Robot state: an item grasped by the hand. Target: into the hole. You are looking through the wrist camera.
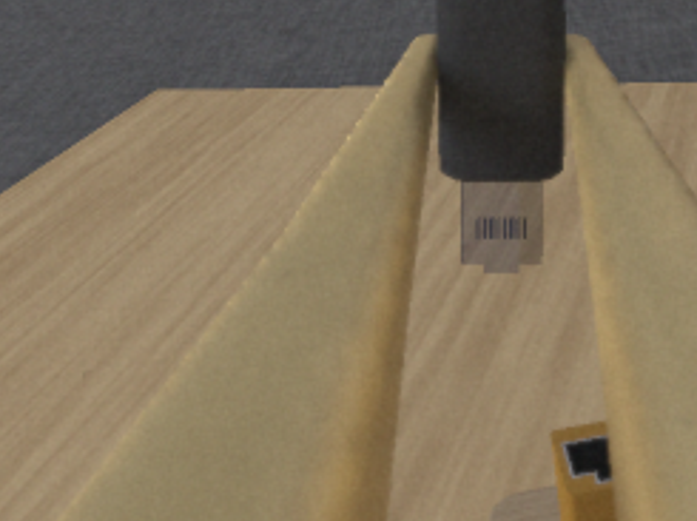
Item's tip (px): (501, 253)
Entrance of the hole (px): (609, 452)
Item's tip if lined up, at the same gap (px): (587, 251)
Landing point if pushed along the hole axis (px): (526, 451)

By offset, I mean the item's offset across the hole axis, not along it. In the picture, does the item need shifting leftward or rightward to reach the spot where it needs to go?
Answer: It needs shifting rightward.

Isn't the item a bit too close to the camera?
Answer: No

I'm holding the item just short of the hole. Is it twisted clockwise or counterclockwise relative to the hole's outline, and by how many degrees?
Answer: Clockwise, 8.0 degrees.

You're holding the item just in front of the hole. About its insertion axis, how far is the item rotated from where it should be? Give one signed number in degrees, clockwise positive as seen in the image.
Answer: +8.0°

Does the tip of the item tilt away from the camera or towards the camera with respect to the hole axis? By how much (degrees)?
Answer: Away, 4.0°

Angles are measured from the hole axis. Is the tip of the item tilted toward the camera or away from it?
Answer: away
